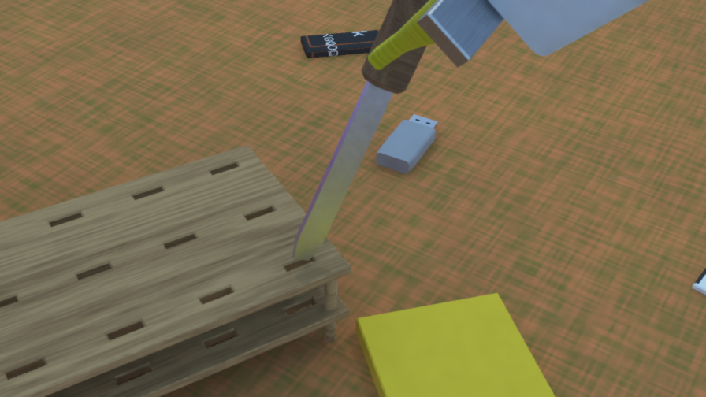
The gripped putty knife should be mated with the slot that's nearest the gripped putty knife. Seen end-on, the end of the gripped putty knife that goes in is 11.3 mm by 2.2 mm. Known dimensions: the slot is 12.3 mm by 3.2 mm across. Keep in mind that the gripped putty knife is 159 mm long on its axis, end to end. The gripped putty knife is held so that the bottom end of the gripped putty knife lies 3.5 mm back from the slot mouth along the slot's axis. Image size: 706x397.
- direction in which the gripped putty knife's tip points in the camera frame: [-0.41, 0.87, 0.26]
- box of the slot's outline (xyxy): [283, 254, 316, 270]

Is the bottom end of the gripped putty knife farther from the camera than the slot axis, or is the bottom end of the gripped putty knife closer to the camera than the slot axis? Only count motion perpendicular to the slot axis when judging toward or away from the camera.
closer

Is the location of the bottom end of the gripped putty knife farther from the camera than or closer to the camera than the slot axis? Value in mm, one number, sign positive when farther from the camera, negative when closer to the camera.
-1.9
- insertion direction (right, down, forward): [-0.03, 0.78, 0.63]
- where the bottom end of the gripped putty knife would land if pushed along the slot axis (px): (300, 265)
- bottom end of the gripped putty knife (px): (300, 258)

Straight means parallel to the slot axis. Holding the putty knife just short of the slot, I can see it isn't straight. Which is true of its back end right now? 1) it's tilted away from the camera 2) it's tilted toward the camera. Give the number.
1

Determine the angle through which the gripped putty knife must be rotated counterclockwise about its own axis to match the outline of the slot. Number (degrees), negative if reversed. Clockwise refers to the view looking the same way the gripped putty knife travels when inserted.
3

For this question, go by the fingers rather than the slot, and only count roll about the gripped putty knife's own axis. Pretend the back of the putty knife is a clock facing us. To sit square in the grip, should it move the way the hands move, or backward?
It should move backward, 30°.

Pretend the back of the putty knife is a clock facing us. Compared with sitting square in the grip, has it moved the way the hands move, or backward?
It has moved the way the hands move, 30°.

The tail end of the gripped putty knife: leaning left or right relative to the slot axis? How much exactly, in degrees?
right, 24°

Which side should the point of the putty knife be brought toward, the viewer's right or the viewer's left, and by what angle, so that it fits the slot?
The viewer's right, 24°
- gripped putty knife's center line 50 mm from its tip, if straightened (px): (300, 149)
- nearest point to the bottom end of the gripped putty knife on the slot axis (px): (299, 255)
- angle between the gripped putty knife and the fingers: 53°
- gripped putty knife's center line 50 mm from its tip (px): (356, 138)
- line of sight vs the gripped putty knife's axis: 69°
